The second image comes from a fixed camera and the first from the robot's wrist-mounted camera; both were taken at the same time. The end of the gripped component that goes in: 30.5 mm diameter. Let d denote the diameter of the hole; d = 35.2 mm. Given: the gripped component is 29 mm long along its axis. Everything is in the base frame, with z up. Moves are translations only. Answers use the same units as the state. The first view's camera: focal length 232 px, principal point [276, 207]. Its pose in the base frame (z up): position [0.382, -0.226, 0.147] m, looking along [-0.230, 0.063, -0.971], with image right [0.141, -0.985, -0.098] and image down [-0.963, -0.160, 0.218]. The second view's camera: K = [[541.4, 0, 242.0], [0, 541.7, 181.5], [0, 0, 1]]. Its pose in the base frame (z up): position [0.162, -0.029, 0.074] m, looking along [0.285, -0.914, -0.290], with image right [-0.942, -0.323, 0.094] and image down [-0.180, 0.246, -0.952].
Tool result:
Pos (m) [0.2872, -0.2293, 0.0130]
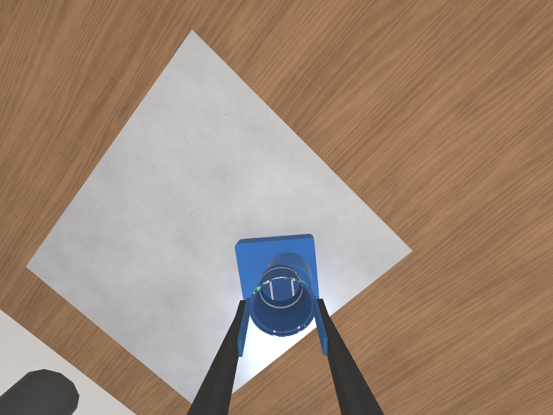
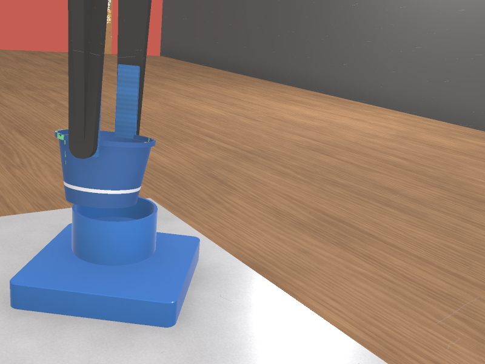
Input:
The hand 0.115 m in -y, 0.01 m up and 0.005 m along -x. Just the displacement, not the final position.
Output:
[-0.0050, -0.1150, 0.0100]
